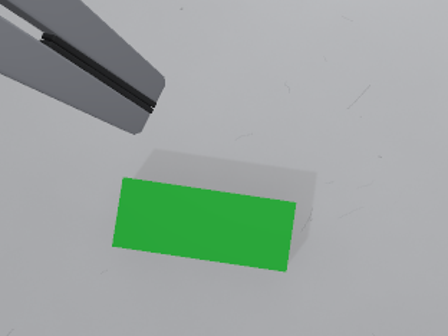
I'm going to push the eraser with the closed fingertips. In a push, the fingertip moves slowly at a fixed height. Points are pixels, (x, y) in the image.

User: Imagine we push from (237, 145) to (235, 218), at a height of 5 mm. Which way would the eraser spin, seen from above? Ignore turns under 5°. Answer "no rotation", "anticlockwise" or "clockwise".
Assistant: clockwise
